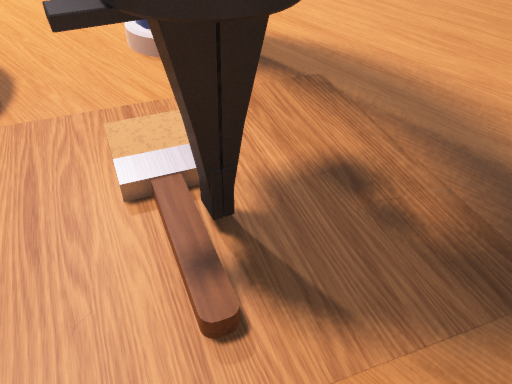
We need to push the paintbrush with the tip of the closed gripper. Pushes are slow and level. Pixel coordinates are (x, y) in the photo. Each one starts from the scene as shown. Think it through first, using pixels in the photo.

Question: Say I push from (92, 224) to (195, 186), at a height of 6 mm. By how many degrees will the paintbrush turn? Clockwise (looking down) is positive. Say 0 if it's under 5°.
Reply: Center of mass: (165, 180)
Looking along the push, its line passes 14 mm right of the center of mass.
Pushing on the right turns it counterclockwise.
Answer: -21

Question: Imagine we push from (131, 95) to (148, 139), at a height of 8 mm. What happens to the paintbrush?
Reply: Center of mass: (165, 180)
Looking along the push, its line passes 1 mm right of the center of mass.
That leaves almost no lever to turn it.
Answer: It slides along with almost no turn.
